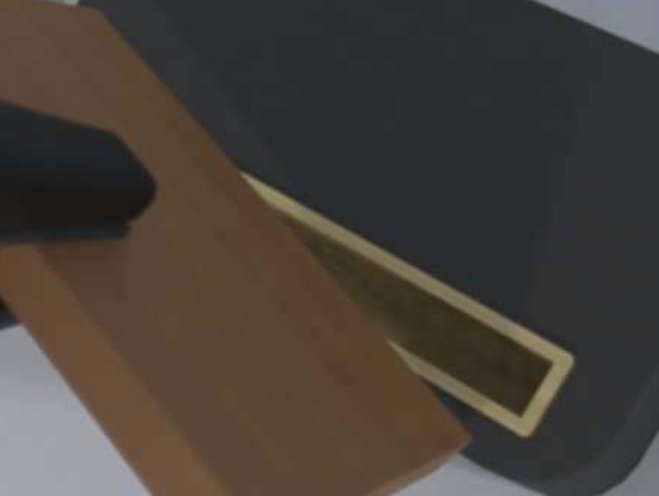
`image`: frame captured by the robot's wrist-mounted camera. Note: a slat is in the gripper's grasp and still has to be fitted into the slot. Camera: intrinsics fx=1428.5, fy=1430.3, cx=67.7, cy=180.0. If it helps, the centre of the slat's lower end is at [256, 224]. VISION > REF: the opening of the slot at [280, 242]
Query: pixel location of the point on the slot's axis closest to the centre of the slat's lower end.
[257, 225]
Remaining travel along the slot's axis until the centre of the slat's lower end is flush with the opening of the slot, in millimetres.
9.0 mm
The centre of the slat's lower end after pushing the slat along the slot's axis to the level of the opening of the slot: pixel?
[279, 241]
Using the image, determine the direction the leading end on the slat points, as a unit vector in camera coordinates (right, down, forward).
[0.53, 0.00, 0.85]
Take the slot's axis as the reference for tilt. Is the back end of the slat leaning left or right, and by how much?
Left, 8.0°
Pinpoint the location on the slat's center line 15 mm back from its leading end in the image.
[198, 227]
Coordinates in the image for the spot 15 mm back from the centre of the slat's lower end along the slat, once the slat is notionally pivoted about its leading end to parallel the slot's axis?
[214, 193]
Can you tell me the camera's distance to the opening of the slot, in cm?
17.5 cm
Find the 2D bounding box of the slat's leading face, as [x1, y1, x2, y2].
[72, 10, 474, 470]
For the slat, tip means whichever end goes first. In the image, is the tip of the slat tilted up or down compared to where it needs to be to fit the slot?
up
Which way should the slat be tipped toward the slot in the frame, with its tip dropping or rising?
dropping
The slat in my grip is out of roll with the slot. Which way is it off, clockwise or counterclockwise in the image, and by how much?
Clockwise, by 19.4°.
